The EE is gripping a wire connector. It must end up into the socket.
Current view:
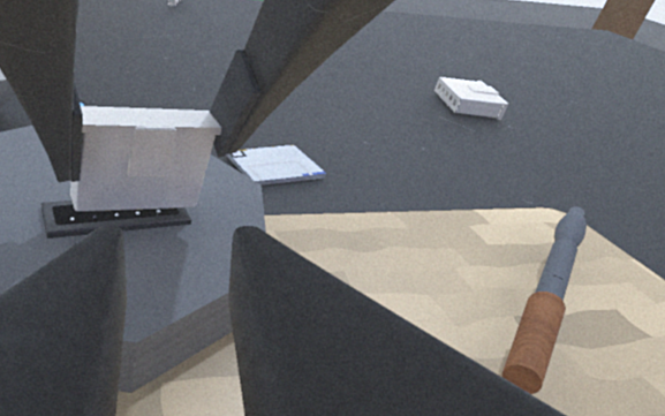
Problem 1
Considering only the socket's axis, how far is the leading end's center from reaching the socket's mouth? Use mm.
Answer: 5 mm
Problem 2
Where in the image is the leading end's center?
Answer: [134, 200]
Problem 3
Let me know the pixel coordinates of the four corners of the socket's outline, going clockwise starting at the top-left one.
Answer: [51, 206], [170, 196], [180, 214], [55, 225]
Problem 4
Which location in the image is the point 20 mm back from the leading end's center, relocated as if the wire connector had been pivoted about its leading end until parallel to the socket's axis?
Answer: [139, 131]
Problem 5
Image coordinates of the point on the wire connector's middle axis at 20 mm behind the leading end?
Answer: [147, 133]
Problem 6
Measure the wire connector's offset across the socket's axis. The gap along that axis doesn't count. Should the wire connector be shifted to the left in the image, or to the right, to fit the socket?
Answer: It should be shifted to the left.
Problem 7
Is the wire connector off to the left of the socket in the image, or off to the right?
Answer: It's off to the right.
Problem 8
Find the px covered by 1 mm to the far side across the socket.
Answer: 2.1
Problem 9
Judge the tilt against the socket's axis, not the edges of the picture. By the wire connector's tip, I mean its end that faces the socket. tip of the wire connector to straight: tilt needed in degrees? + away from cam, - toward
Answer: -2°
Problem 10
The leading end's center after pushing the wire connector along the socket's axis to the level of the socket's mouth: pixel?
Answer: [133, 214]
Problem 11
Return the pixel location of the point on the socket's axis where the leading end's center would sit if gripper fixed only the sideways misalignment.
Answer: [117, 195]
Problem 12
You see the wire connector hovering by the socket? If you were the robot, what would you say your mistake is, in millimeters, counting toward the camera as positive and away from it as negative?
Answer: +1 mm
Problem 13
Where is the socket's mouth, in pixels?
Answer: [116, 210]
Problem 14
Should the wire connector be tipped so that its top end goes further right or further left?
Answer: left
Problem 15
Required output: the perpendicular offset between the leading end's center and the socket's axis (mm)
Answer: 5 mm
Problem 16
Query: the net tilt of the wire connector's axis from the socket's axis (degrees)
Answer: 5 degrees
